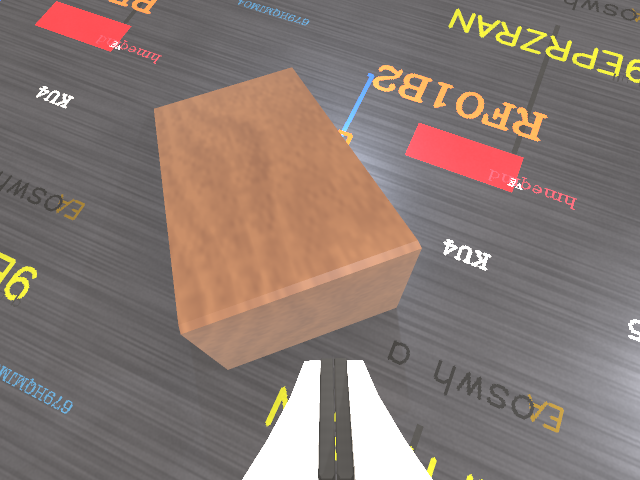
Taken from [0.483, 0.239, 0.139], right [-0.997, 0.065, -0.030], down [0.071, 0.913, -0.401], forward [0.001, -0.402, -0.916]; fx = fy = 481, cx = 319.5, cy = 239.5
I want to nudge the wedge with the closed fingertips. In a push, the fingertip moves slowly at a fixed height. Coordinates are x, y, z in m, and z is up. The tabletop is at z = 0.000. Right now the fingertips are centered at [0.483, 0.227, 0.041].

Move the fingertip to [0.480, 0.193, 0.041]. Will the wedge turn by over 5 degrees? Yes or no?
Yes

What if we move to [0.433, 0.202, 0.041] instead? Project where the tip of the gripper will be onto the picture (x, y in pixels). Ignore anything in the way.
[550, 247]
